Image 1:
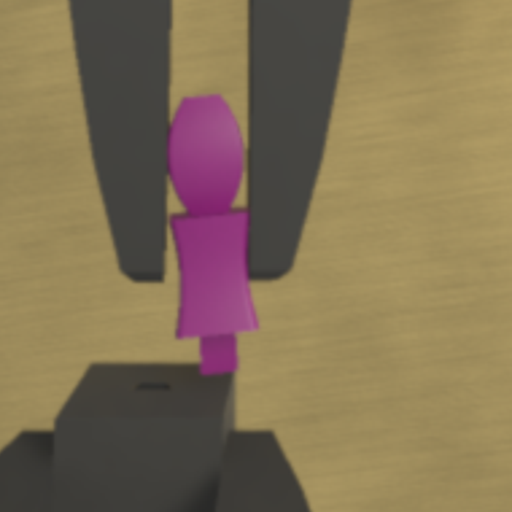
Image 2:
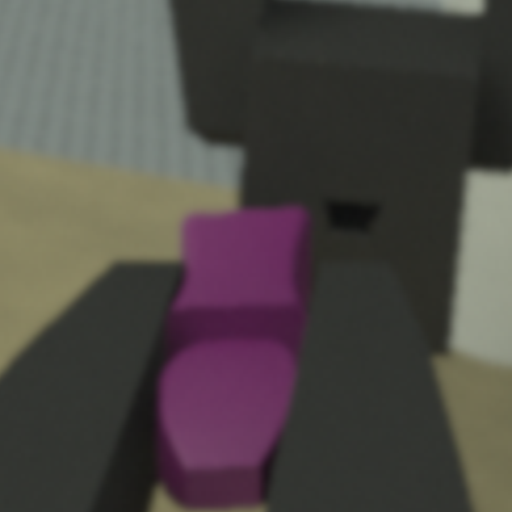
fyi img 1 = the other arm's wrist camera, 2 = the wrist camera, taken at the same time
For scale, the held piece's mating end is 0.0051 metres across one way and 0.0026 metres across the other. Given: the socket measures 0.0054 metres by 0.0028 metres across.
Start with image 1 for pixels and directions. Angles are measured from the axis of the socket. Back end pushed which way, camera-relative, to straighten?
Toward the camera.
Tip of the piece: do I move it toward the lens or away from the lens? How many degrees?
Away from the lens, 2°
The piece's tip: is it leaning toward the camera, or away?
toward
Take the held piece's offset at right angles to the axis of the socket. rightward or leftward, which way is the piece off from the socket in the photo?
rightward
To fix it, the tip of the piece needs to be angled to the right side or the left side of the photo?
It needs to be angled to the left side.
